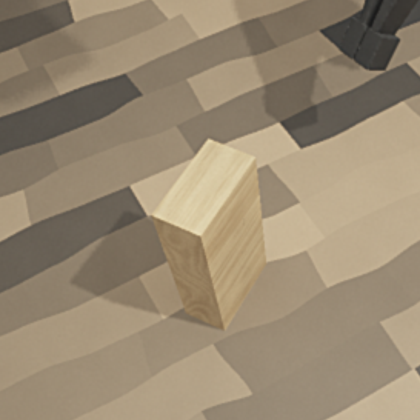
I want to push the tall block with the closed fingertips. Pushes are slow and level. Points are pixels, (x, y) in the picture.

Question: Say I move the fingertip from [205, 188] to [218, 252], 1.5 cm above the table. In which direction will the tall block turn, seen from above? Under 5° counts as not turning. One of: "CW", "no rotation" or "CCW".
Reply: CW
